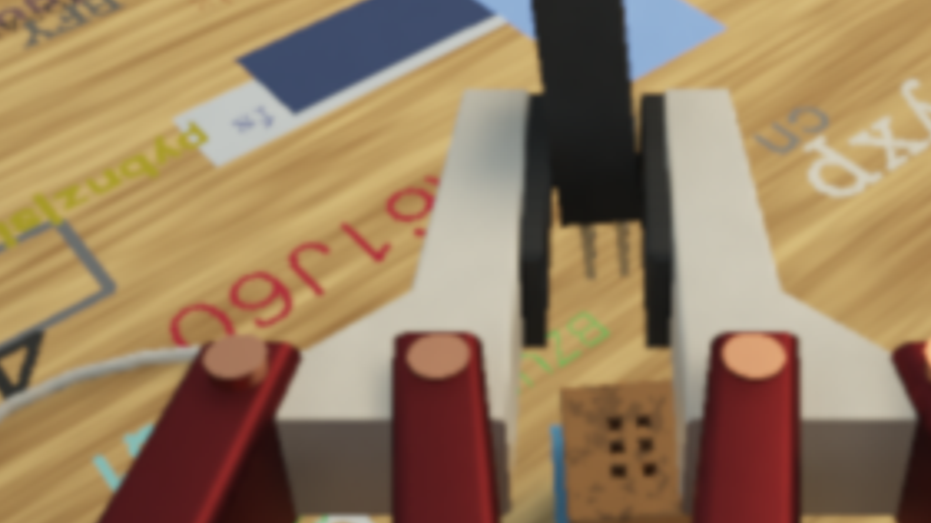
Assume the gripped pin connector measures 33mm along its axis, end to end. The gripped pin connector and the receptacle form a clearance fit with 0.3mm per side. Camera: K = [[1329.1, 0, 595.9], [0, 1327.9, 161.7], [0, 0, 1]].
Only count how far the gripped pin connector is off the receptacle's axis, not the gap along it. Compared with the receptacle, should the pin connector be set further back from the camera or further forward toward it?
Further forward
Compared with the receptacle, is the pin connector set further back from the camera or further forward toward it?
Further back
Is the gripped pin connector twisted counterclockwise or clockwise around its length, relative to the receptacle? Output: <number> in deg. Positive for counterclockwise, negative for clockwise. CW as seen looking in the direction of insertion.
-3.7
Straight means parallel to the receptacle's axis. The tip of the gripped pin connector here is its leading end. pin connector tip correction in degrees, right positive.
-3.0
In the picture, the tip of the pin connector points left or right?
right
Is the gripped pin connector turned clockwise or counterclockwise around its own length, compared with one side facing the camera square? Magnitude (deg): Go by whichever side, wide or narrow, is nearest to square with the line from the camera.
clockwise, 3.6°
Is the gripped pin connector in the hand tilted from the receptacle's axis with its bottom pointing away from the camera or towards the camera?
towards
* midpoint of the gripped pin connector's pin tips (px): [608, 254]
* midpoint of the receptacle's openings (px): [631, 445]
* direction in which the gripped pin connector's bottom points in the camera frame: [0.09, 0.83, 0.55]
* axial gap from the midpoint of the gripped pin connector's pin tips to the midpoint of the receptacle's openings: 30.7 mm
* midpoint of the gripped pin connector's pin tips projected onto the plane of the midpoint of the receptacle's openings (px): [616, 433]
